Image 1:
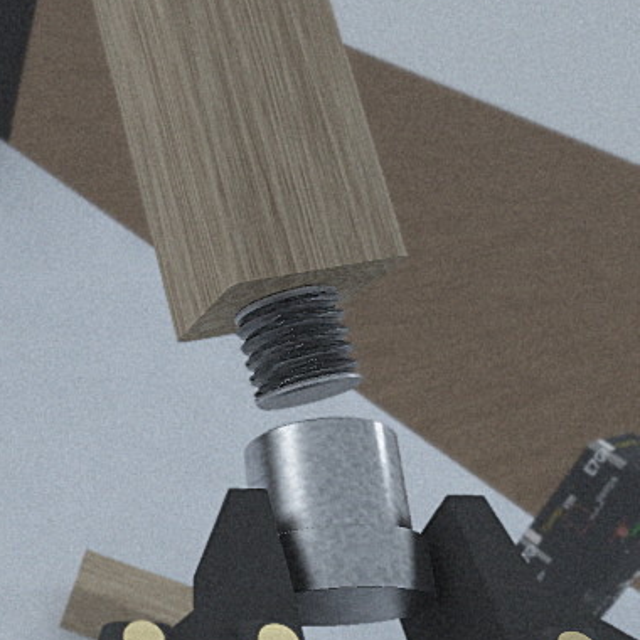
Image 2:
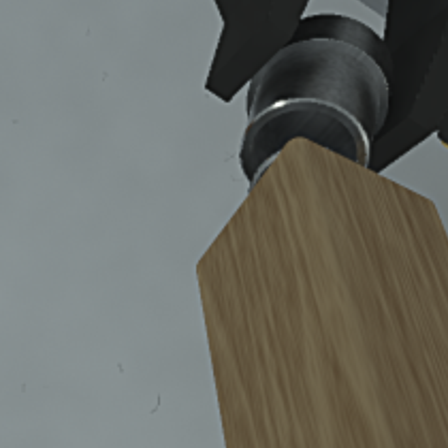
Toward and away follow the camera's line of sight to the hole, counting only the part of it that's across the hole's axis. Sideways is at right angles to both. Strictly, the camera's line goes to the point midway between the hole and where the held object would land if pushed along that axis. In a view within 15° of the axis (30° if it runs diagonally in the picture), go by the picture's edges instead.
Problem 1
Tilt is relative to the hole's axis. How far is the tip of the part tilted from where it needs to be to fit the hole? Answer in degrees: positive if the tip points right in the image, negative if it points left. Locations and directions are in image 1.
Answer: +7°

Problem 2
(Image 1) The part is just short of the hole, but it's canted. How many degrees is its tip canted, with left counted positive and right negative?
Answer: -7°

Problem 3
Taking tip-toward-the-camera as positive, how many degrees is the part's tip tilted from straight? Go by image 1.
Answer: -15 degrees

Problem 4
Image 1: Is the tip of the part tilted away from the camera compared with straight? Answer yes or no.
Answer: yes
